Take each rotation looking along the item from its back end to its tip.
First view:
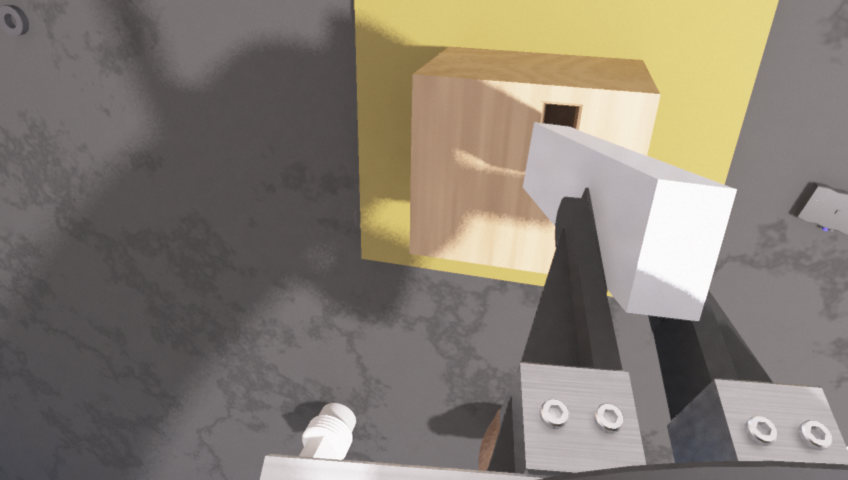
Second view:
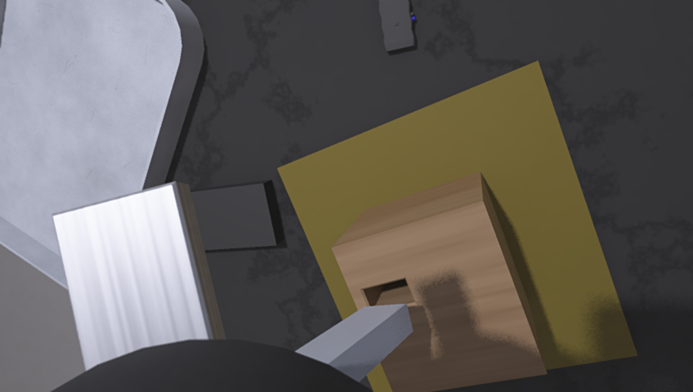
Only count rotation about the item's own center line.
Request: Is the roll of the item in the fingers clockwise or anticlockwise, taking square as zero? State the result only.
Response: clockwise
